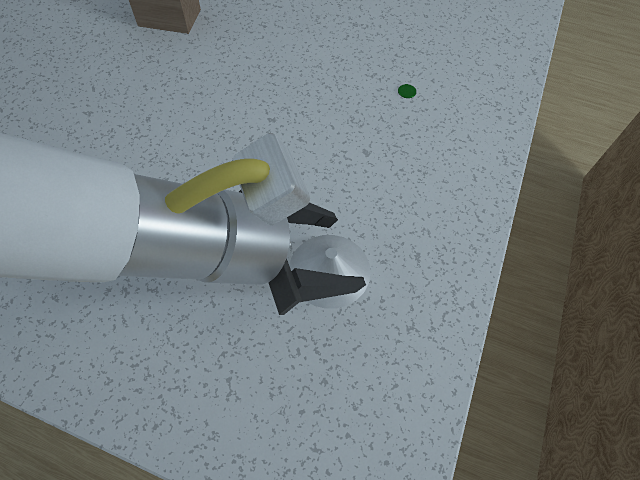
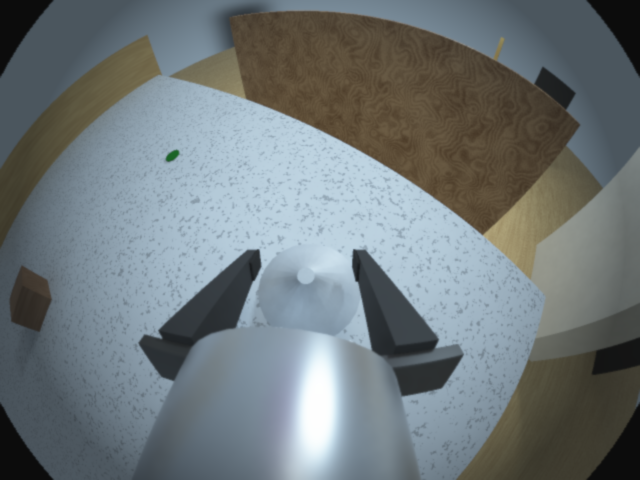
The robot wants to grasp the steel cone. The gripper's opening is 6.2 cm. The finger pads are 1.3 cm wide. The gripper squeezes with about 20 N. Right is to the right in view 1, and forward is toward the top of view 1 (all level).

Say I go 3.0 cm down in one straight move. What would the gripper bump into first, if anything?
The steel cone
